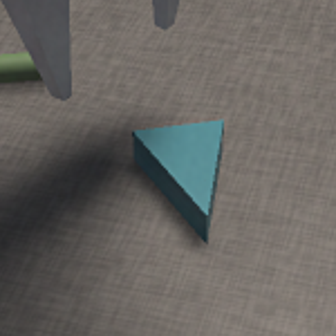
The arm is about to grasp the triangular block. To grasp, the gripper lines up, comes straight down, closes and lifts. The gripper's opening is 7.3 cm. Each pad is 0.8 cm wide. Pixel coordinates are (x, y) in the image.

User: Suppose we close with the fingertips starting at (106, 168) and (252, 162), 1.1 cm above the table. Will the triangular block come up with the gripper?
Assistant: Yes.
